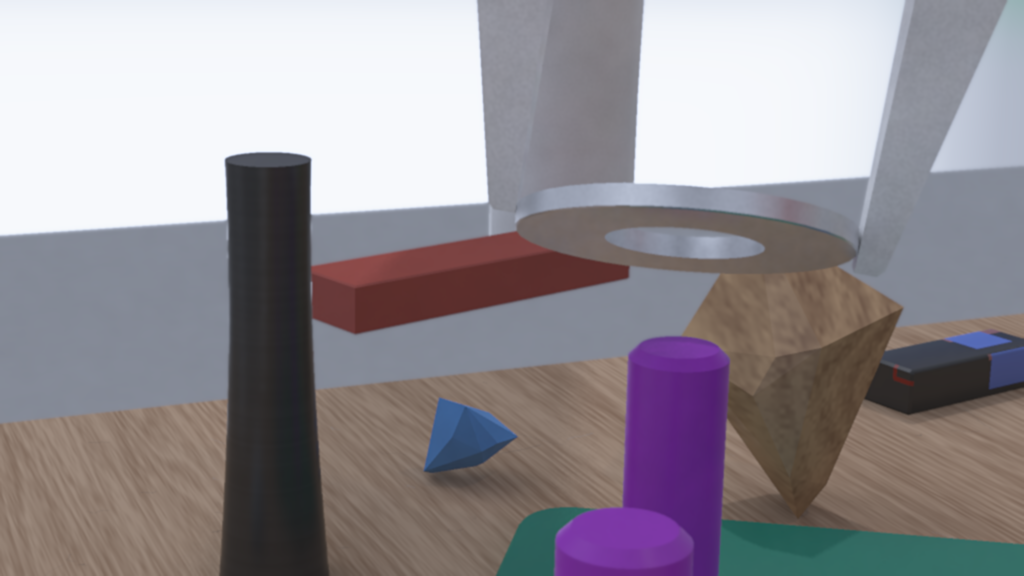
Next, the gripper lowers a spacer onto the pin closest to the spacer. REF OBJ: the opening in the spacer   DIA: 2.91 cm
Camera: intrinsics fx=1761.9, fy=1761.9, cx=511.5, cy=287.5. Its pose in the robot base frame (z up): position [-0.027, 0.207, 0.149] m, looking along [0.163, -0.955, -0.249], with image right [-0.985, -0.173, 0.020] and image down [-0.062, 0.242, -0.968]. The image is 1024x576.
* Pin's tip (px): [679, 347]
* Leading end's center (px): [684, 243]
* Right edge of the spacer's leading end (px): [856, 256]
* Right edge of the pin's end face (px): [719, 349]
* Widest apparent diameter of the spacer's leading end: 344 px
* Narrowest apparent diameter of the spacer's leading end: 63 px
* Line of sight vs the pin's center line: 74°
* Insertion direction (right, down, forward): [-0.02, 0.97, 0.25]
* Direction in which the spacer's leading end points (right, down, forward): [-0.09, 0.98, -0.15]
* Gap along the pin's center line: 19.3 mm
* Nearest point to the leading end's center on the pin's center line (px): [683, 244]
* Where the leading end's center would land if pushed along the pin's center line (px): [679, 345]
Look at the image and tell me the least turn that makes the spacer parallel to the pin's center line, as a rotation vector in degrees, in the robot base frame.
[-23, 0, 0]
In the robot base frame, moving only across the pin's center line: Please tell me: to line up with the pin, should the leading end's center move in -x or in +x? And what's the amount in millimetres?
0.0 mm
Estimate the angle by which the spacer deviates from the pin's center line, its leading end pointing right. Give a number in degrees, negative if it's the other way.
-2
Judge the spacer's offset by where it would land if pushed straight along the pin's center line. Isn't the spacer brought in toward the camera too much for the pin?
No
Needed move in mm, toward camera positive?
1.1 mm
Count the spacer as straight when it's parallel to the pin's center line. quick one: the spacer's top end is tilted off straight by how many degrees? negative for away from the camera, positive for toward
-23°
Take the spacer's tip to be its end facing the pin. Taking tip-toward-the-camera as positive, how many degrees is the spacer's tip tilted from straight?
23 degrees
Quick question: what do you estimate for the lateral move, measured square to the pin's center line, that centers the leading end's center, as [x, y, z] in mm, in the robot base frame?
[0.0, 1.1, 0.0]
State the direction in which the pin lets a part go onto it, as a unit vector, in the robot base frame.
[0.00, 0.00, -1.00]
